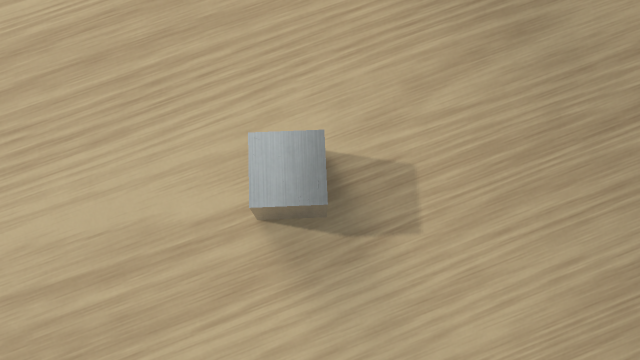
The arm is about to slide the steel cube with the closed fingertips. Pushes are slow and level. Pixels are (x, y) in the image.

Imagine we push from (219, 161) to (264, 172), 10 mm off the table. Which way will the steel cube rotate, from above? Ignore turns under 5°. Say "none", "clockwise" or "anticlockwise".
none
